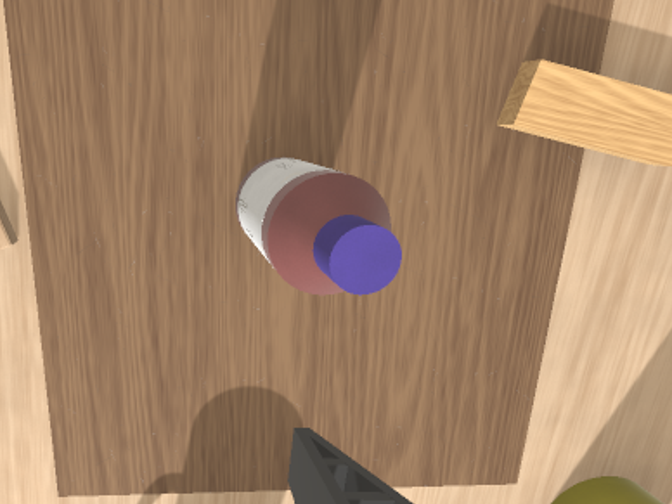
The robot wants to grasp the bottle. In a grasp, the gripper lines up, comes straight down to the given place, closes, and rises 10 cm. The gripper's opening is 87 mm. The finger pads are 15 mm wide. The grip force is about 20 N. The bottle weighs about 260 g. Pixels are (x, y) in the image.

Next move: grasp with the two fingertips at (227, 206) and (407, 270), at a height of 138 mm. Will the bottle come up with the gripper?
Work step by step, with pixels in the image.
Way in: clear.
The fingers overlap it by 32 mm from their tips.
Width at the pads: 35 mm
Once gripped, the pads press on it about 20° from head-on.
Weight: about 260 g
Center of mass: (304, 219), 1 mm horizontally from the middle of where it's gripped
The pads can hold that.
Answer: Yes
